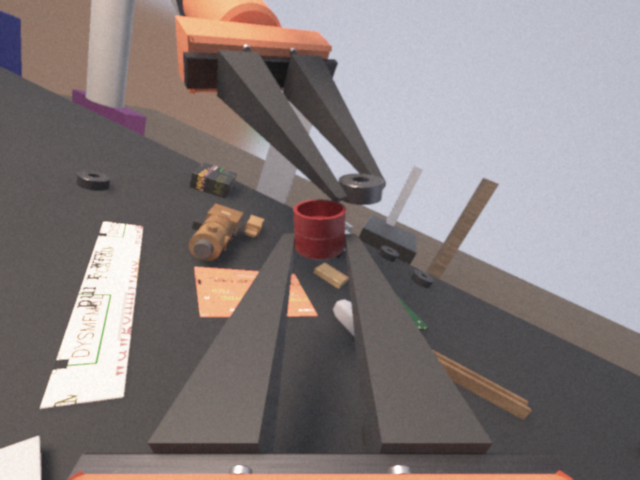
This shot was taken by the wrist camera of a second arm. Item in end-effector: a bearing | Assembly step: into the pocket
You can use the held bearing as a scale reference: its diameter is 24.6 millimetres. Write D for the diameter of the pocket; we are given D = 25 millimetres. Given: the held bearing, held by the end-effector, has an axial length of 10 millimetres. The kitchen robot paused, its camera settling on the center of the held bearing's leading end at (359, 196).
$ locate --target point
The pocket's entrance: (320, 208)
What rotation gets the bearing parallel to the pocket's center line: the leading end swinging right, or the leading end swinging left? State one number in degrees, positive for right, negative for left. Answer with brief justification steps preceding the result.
Leading end at (359, 196)
10 mm back along its center line: (361, 179)
If it were straight, that would be at (360, 179)
The difference has a component of 0.3 px right
At about 1.85 px/mm, that's 0.3 / 1.85 = 0.2 mm
Its rear end leans asin(0.2 / 10) = 1° that way, so its leading end points left
Final answer: +1
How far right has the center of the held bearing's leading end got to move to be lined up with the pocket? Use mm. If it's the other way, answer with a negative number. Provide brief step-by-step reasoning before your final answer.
Leading end at (359, 196), pocket at (320, 208)
Gap along the axis ≈ 3.2 mm
Pushed straight in, it lands at (359, 202)
Its miss has a component of 38.9 px right
Scale that way ≈ 1.82 px/mm
Offset = 38.9 / 1.82 = 21.4 mm
Final answer: -21.4
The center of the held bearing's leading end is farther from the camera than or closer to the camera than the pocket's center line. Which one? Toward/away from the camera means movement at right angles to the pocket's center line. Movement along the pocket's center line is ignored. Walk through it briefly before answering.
Leading end at (359, 196), pocket at (320, 208)
Gap along the axis ≈ 3.2 mm
Pushed straight in, it lands at (359, 202)
Its miss has a component of 7.2 px farther from the camera
Scale that way ≈ 0.67 px/mm
Offset = 7.2 / 0.67 = 10.7 mm
Final answer: farther
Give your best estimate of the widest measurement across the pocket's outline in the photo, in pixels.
46 px
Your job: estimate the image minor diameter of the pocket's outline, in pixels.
18 px
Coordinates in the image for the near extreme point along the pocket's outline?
(318, 217)
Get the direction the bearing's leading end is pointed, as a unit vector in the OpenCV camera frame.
[-0.02, 0.88, 0.48]
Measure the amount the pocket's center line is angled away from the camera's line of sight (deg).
68°
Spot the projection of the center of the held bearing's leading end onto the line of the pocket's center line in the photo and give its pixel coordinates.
(320, 202)
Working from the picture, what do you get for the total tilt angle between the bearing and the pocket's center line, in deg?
1°
